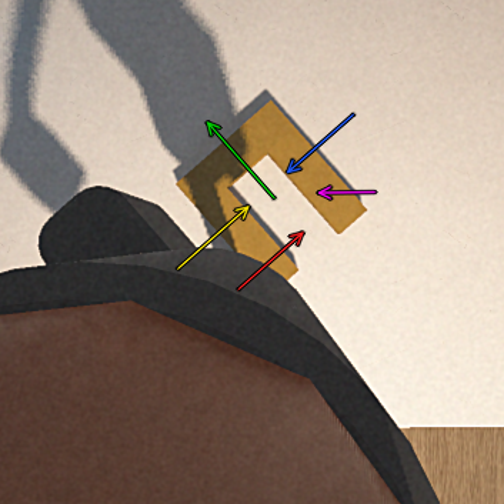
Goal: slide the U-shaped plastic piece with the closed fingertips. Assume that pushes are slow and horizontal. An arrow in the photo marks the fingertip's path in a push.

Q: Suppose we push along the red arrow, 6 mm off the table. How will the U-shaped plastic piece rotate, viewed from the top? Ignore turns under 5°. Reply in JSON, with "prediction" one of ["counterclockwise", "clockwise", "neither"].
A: {"prediction": "counterclockwise"}
